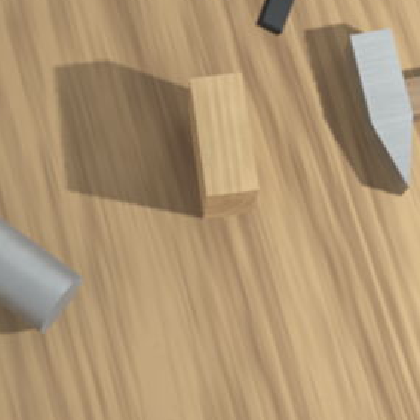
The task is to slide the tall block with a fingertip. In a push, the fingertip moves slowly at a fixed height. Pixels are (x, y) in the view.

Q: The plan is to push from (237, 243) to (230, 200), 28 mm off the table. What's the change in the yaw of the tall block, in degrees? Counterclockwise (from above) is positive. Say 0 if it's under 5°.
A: 0
